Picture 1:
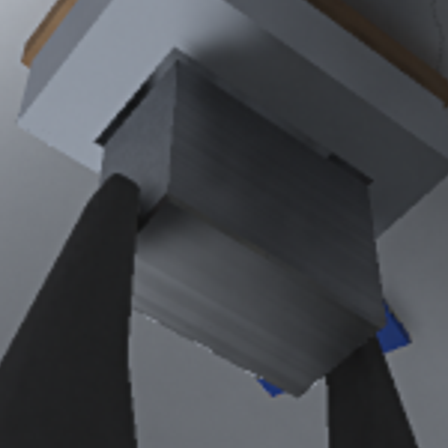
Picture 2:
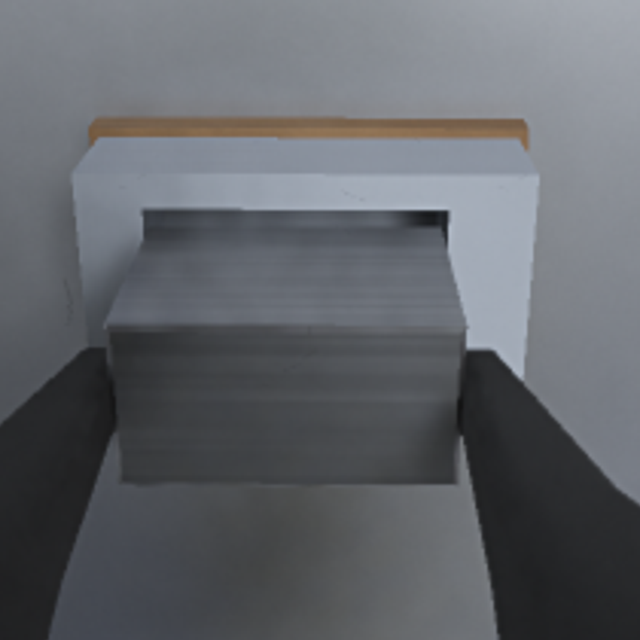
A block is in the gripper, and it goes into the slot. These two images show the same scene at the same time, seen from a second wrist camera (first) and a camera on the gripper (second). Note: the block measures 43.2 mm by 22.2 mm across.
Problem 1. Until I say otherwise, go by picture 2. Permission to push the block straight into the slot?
Yes. It's lined up and straight, so guide it straight in.
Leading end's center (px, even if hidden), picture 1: (238, 163)
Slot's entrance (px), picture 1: (235, 161)
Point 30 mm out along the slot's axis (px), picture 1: (235, 269)
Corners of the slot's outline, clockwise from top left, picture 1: (174, 46), (374, 180), (288, 260), (93, 142)
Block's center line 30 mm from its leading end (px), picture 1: (238, 272)
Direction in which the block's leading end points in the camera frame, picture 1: [0.00, -0.68, 0.74]
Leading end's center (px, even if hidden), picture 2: (296, 295)
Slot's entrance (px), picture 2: (296, 287)
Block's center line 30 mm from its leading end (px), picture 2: (289, 381)
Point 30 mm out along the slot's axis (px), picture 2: (288, 371)
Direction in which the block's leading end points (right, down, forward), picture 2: [0.00, -0.43, 0.90]
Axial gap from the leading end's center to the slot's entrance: 1 mm
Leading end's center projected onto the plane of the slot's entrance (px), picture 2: (296, 291)
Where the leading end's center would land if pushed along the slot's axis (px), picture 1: (238, 159)
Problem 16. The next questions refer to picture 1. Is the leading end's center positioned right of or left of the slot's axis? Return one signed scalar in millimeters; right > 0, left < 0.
0
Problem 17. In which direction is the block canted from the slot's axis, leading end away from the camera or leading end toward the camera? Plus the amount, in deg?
0°
